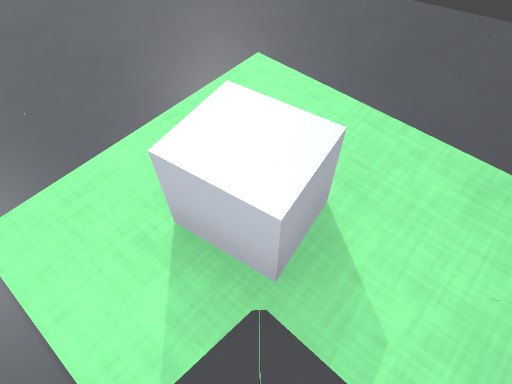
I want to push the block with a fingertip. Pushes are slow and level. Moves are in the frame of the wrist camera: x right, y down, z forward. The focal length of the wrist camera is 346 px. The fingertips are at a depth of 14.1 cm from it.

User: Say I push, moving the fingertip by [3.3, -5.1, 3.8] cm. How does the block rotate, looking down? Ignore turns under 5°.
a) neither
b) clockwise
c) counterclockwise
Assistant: a

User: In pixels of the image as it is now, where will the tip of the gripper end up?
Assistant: [321, 197]

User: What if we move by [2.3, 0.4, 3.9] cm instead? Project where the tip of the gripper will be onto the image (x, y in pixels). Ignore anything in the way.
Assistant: [303, 304]
